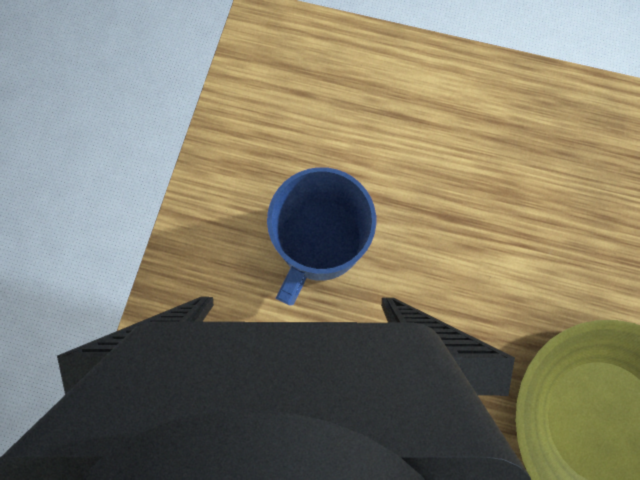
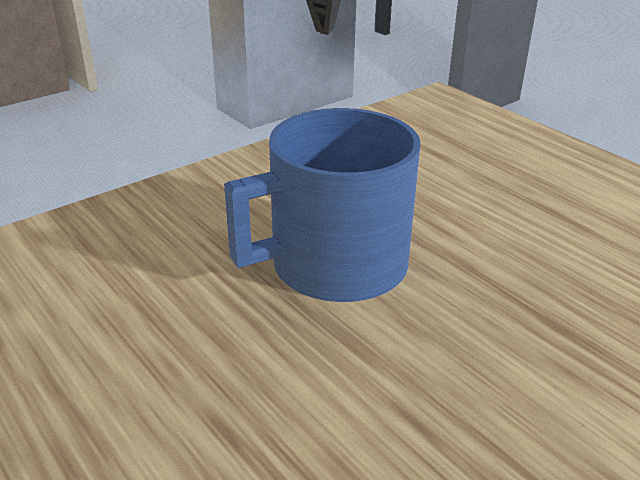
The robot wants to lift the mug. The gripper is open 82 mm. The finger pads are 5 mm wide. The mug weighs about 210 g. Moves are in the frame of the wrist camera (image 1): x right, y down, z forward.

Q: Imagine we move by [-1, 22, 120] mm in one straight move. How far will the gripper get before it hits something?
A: All the way

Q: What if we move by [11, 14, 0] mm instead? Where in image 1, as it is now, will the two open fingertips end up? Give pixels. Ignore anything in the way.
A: [235, 329] and [403, 330]

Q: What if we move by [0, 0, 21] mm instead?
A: [225, 293] and [374, 294]
